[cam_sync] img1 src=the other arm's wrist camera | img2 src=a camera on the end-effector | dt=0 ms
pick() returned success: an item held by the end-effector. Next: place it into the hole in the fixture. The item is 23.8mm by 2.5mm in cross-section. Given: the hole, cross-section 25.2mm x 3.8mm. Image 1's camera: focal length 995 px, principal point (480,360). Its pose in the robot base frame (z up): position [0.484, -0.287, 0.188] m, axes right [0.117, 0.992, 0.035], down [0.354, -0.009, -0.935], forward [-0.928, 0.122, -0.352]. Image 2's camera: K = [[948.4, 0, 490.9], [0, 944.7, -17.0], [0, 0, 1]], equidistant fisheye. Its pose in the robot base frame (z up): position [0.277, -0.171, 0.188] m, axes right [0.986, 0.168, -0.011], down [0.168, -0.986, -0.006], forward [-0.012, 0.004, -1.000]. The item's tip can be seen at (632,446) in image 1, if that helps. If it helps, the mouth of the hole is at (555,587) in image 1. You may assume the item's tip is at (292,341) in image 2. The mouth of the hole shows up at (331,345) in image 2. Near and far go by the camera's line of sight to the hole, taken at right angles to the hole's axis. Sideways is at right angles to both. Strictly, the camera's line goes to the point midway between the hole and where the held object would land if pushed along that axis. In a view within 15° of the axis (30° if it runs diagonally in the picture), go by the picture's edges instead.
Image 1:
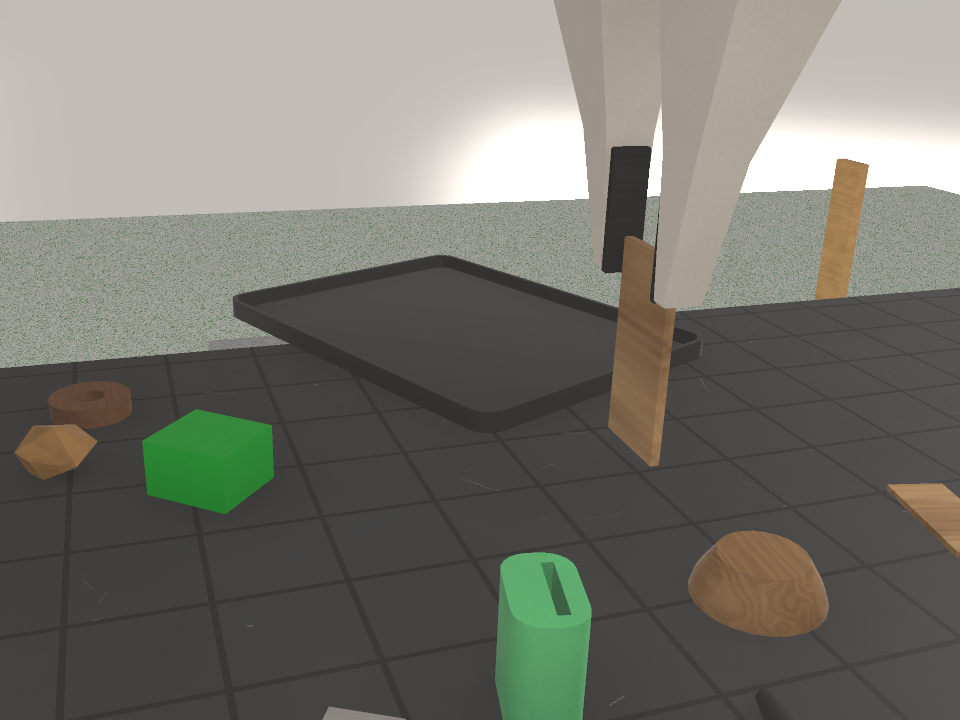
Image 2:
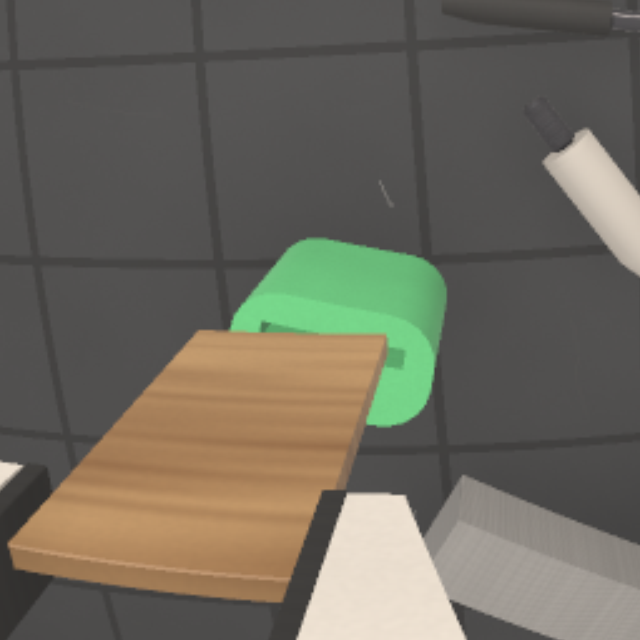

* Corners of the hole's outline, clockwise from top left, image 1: (540,562), (553,562), (571,614), (557,615)
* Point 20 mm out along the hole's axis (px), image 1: (560,522)
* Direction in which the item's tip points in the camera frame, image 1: [-0.04, 0.94, 0.35]
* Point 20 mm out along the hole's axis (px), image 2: (308,393)
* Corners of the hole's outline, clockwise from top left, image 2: (260,320), (405,350), (402,369), (258,340)
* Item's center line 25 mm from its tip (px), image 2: (239,428)
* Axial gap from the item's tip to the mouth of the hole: 41.8 mm
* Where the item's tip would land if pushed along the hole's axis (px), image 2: (345,251)
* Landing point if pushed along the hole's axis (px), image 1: (618,585)

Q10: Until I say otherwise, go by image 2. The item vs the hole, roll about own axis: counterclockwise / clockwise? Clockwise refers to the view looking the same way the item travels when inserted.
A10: Counterclockwise

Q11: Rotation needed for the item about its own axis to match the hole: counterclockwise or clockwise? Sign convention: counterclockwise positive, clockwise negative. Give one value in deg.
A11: -12

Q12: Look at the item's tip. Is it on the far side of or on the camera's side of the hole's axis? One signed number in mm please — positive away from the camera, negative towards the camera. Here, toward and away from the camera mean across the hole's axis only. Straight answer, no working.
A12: -16.6

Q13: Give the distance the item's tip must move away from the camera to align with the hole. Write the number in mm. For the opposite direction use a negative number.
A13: +16.6
